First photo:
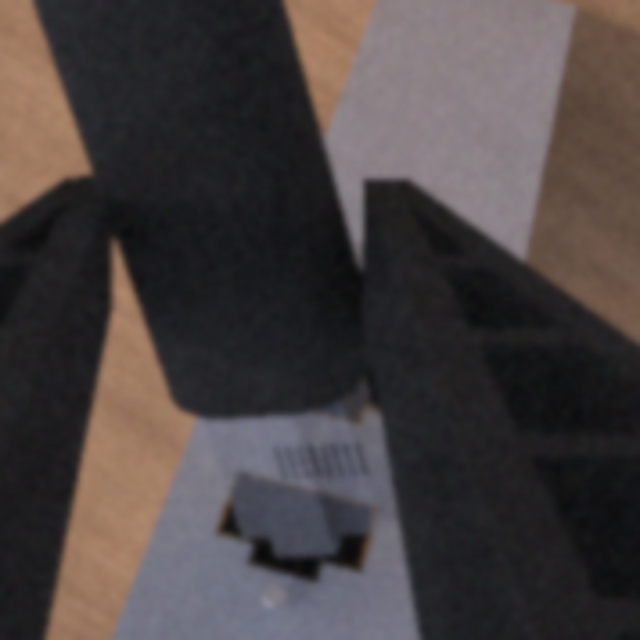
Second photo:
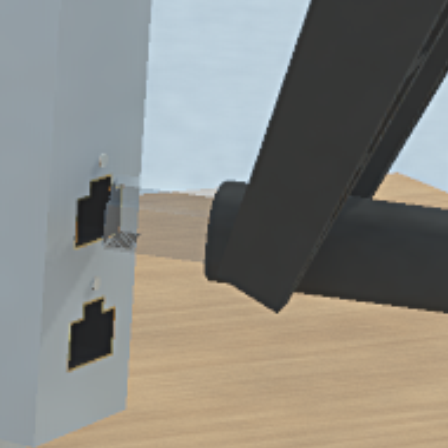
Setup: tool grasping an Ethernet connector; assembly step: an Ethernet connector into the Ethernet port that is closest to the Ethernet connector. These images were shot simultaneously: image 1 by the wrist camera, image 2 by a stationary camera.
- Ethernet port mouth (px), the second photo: (98, 216)
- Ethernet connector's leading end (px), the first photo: (319, 509)
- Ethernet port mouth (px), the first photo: (298, 520)

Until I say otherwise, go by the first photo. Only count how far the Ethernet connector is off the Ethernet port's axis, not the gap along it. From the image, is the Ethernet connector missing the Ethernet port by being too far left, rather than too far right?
No

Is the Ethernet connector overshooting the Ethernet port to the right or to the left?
right

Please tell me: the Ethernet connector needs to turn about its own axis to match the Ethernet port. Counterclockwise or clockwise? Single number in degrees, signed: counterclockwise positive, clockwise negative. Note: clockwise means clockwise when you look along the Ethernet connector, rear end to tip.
-2

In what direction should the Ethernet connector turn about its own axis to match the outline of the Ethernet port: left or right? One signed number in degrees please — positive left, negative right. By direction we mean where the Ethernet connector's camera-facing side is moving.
+2
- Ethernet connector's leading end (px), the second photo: (110, 215)

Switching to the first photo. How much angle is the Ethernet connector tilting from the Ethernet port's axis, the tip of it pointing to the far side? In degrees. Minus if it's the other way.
-4

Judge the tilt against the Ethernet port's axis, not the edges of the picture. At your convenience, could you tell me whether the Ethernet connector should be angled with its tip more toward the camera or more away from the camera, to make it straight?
Away
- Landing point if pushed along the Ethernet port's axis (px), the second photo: (92, 212)
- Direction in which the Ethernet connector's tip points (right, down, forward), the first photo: [0.24, 0.86, 0.45]
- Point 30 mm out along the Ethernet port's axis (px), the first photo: (347, 249)

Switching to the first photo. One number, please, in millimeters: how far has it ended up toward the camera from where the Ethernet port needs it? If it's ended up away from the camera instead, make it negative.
+1.1 mm

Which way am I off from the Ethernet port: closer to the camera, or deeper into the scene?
Closer to the camera.
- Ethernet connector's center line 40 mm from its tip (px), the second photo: (387, 252)
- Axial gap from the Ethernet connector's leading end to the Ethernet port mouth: 3.1 mm
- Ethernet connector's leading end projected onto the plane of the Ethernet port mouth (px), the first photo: (315, 534)
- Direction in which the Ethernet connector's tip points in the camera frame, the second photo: [-0.98, -0.12, 0.14]
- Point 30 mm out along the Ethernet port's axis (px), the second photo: (279, 254)
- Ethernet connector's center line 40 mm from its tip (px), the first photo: (190, 98)

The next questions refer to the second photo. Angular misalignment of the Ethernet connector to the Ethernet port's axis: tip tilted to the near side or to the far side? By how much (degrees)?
Near side, 22 degrees

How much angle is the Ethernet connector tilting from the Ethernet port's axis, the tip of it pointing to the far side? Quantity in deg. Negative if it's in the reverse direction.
-22

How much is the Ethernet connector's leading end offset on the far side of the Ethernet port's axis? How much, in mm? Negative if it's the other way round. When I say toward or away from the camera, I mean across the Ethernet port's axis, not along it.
-1.9

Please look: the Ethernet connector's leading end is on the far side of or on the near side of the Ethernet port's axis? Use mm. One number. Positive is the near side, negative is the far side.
+1.9
